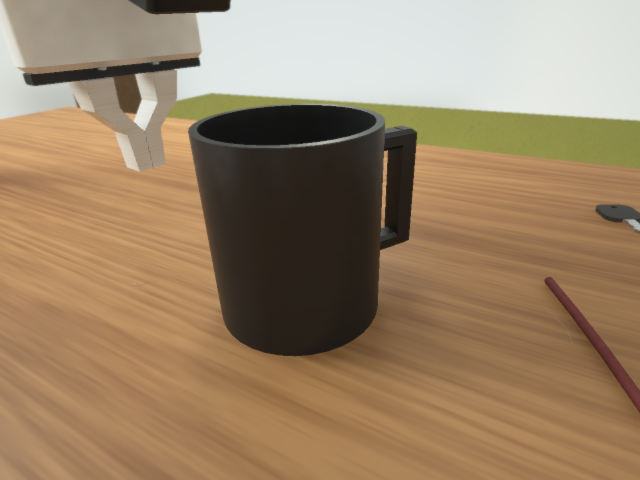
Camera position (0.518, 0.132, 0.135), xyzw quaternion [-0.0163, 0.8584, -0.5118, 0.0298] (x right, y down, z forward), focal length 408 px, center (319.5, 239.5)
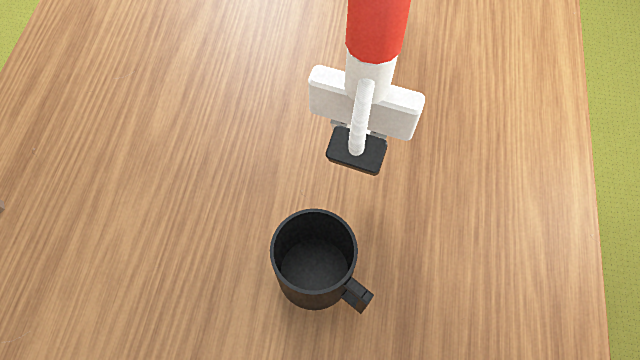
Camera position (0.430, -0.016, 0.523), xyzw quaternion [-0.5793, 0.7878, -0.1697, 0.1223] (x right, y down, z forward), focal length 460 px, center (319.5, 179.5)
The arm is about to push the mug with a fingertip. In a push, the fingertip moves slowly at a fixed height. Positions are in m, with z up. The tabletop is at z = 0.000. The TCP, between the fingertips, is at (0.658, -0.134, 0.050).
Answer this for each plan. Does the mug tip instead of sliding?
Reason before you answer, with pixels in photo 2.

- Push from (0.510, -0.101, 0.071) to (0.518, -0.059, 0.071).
Center of mass: (318, 267)
Path: (376, 273) to (333, 278)
The push is 0.071 m up, and the edge of the base is 0.047 m past the center of mass.
Tipping takes table friction over about 0.7, and most tables have less.
Answer: No.
